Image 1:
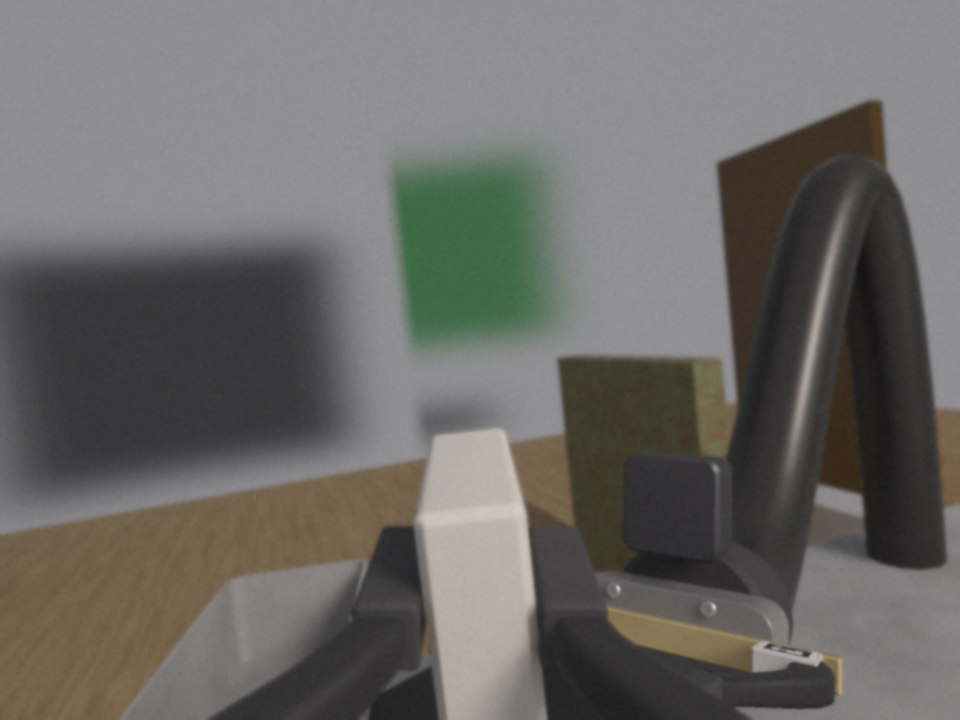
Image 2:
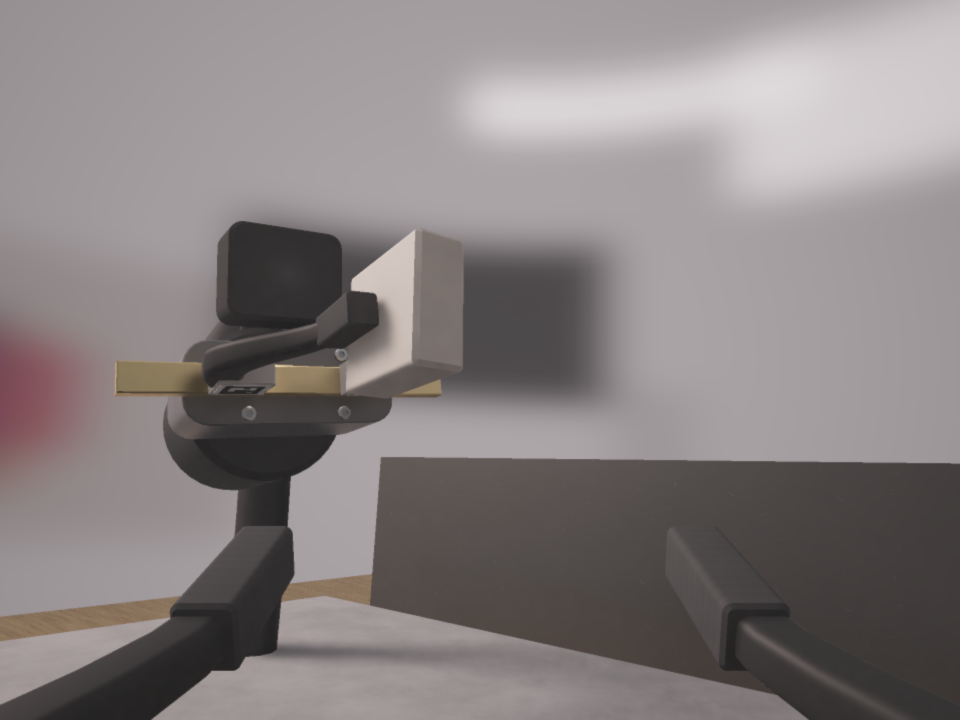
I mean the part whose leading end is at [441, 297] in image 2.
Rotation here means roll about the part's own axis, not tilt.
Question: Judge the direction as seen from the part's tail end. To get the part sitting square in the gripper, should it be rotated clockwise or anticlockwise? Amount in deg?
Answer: Clockwise, 6°
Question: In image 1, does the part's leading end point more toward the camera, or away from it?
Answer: Away
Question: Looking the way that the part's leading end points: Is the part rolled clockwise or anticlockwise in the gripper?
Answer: Anticlockwise
